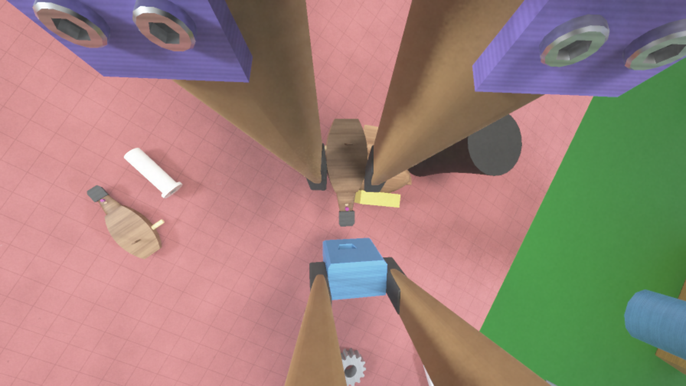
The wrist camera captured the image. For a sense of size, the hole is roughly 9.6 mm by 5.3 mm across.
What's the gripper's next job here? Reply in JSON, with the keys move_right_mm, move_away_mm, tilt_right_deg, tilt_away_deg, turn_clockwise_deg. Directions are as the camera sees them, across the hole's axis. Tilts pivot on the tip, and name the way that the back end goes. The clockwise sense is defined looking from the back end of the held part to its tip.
{"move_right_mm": 0.3, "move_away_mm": -0.3, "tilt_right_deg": 0, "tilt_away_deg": 0, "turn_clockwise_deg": 0}
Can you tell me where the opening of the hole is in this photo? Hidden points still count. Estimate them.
[346, 246]
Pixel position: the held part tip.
[346, 225]
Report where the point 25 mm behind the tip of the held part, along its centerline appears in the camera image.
[346, 177]
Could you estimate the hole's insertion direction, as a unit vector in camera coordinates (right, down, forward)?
[-0.01, 0.97, 0.23]
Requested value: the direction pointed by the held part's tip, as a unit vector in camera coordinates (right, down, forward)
[0.00, 0.97, 0.23]
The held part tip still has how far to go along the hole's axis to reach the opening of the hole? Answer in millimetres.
11.6 mm
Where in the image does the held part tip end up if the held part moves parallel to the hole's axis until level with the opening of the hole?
[345, 246]
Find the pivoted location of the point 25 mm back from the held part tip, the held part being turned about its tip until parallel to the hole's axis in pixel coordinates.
[346, 177]
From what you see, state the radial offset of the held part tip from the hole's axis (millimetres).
0.5
